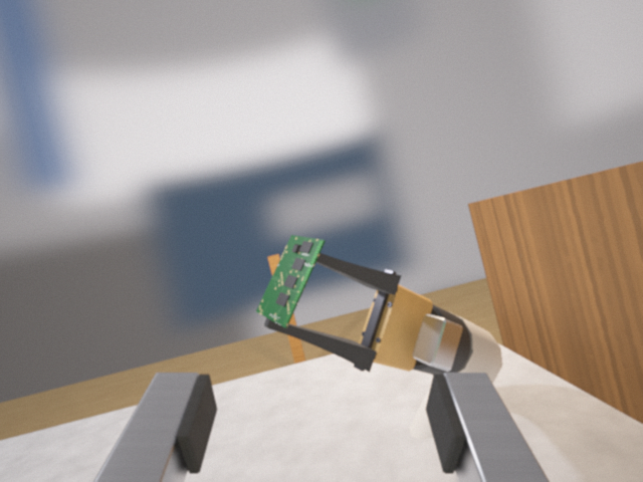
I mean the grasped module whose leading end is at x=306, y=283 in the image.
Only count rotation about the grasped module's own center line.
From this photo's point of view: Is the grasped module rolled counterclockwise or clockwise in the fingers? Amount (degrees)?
clockwise, 4.6°
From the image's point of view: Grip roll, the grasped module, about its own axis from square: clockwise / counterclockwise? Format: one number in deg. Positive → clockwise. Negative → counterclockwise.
+4.6
